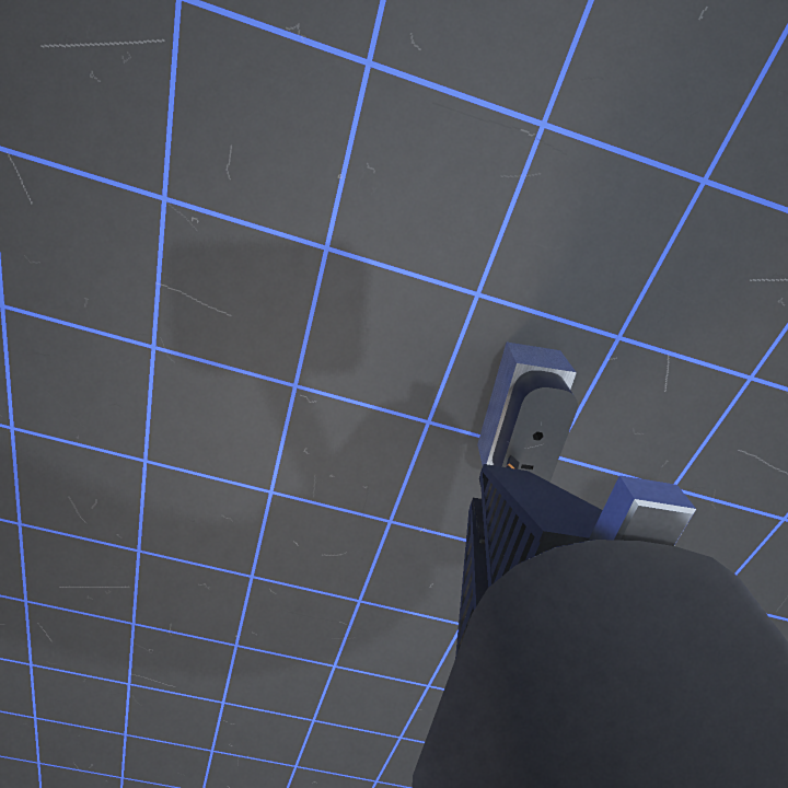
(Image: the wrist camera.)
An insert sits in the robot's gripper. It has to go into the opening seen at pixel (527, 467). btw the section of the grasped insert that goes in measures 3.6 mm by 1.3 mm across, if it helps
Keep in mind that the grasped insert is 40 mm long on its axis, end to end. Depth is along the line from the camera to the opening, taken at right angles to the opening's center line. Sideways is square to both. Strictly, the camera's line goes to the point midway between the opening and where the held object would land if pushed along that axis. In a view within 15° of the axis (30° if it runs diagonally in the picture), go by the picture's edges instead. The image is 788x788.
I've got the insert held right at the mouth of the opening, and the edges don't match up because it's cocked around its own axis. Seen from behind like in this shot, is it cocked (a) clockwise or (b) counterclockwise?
a
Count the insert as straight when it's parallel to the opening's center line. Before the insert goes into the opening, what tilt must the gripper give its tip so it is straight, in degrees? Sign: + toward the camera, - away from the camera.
+18°
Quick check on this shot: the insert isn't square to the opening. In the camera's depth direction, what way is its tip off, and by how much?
Away from the camera, 18°
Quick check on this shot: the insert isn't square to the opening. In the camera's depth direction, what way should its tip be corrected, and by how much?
Toward the camera, 18°
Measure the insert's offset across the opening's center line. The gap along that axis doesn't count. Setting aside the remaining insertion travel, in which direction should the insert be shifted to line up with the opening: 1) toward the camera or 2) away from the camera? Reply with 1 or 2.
2
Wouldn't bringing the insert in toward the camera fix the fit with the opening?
No
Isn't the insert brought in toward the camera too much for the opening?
Yes
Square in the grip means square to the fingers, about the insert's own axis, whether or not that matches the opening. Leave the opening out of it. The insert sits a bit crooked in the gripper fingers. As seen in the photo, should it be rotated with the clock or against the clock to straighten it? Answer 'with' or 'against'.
against
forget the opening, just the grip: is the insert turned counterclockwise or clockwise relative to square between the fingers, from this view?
clockwise
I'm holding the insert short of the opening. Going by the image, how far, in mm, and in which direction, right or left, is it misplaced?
3 mm, left
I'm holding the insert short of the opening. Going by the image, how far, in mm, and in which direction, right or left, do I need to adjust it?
3 mm, right
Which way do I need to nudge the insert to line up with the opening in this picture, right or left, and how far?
Right, 3 mm
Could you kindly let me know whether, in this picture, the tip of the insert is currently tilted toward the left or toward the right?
The tip is tilted toward the right.
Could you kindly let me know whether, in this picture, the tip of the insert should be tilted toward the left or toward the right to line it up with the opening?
The tip should be tilted toward the left.
